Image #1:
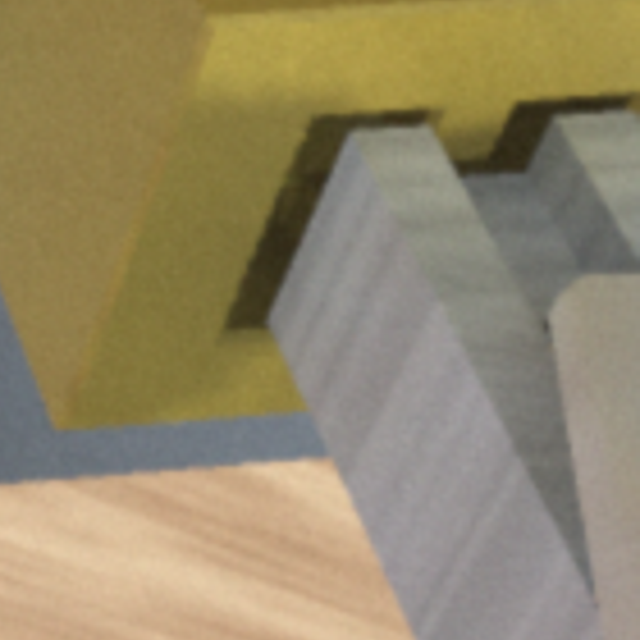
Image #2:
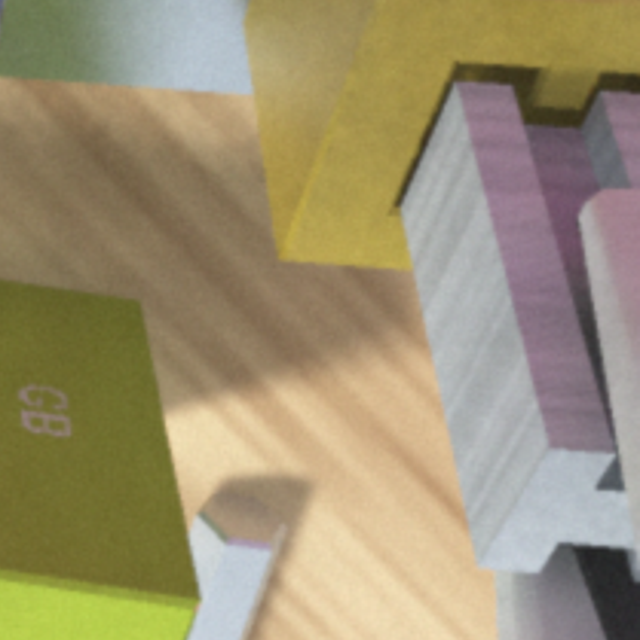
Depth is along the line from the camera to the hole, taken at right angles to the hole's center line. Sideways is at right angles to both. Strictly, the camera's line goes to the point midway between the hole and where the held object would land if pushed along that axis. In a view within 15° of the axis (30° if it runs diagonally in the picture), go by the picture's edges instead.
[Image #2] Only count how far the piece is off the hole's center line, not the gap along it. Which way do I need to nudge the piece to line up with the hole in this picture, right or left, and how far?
Right, 1 mm

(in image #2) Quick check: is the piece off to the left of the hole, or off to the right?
It's off to the left.

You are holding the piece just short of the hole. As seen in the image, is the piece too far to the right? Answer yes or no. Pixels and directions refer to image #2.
No
